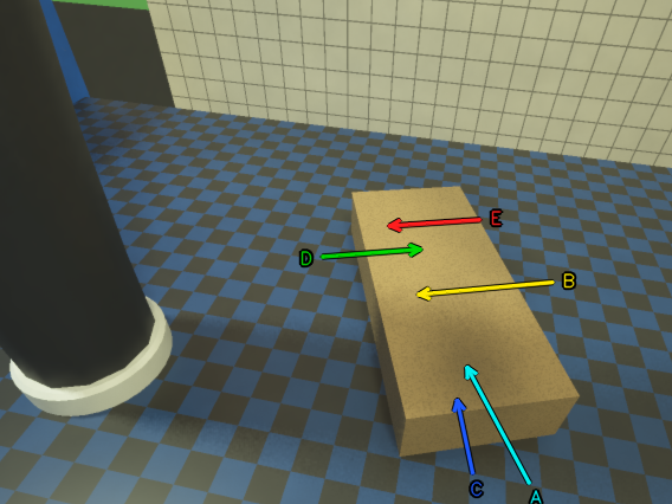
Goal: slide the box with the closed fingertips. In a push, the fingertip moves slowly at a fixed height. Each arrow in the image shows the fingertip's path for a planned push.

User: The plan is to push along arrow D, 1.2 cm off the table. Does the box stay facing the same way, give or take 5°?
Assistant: No
